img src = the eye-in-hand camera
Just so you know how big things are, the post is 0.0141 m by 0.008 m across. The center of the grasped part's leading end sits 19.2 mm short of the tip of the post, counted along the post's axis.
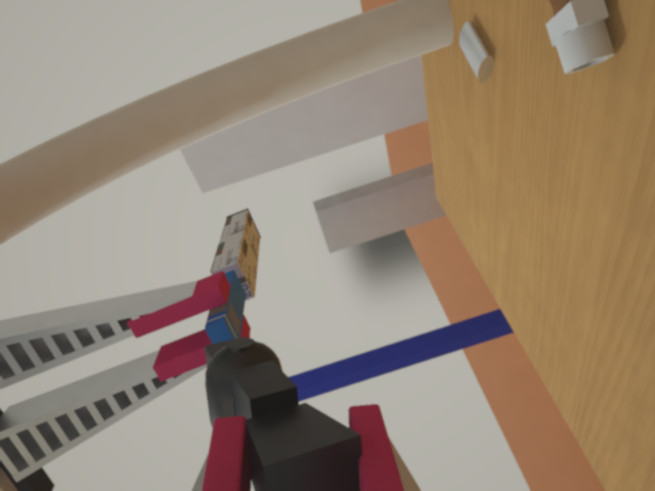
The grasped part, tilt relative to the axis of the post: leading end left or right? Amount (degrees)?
left, 17°

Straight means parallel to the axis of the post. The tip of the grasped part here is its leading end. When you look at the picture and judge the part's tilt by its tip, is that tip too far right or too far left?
The tip is too far left.

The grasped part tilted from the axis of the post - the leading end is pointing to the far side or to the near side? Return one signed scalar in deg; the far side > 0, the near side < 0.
13

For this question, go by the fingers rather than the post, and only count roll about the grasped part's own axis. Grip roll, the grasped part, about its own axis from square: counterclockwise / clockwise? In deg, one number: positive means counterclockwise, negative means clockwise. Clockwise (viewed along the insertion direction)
1

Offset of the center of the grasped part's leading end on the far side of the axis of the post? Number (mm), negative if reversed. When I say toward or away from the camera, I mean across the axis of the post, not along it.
0.4

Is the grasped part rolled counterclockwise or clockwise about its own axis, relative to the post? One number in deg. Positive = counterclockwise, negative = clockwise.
-18

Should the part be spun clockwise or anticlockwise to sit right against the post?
anticlockwise
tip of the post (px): (221, 339)
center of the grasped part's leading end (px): (228, 368)
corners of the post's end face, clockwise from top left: (204, 328), (223, 320), (238, 350), (219, 357)
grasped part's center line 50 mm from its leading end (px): (274, 434)
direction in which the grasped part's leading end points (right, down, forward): [-0.41, -0.15, 0.90]
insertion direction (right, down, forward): [-0.08, -0.32, 0.94]
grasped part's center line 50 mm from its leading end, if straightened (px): (212, 467)
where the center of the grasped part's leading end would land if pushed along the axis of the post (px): (232, 342)
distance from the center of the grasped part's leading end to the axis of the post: 4.2 mm
